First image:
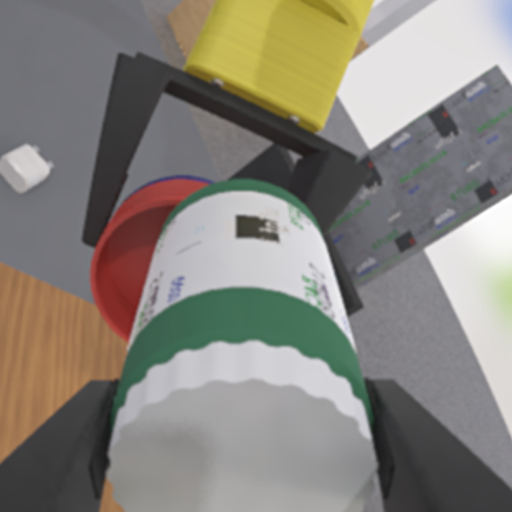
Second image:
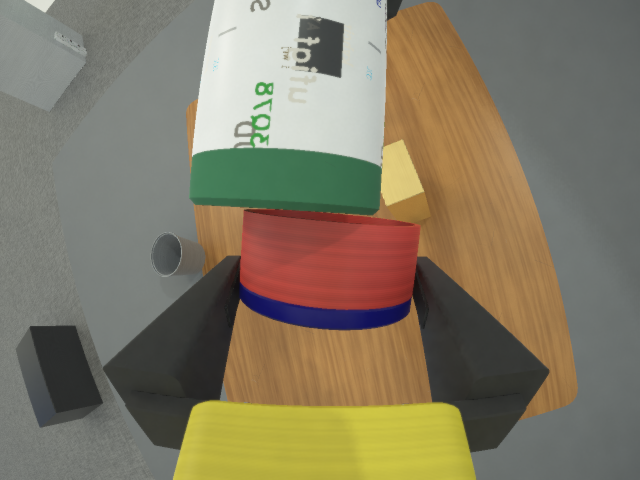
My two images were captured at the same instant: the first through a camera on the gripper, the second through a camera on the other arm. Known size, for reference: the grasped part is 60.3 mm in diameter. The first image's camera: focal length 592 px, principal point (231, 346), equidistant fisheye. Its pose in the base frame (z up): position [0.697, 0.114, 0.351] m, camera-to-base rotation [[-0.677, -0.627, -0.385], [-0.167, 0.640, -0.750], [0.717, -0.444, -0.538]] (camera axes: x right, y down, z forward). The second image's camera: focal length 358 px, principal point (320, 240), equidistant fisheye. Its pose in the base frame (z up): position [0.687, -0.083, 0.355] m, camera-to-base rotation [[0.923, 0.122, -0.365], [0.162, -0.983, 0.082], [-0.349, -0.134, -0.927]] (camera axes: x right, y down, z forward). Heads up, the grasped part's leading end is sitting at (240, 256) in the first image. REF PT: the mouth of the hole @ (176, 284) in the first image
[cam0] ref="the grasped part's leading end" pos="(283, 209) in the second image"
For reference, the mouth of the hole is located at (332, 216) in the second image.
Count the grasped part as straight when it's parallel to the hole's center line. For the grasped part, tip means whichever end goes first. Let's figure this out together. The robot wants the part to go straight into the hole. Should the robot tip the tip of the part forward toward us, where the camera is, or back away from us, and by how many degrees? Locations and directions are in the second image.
Back away from us, 2 degrees.
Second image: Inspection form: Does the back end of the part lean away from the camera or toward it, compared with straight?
The back end leans 2° away from the camera.
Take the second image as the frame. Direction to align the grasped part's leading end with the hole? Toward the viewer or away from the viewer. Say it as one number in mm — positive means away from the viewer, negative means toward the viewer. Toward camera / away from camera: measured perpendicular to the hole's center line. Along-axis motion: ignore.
20.8
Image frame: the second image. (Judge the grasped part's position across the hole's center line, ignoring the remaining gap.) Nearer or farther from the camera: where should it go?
farther
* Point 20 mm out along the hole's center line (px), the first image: (171, 309)
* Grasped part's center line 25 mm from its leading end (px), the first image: (241, 290)
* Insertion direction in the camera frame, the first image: [0.01, -0.53, 0.85]
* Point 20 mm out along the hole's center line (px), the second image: (337, 163)
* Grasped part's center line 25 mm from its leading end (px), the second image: (289, 132)
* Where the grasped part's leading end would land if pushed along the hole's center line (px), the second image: (283, 215)
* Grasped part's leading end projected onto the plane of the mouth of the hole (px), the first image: (240, 254)
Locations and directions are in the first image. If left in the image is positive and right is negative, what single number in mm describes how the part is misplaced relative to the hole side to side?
-22.3 mm
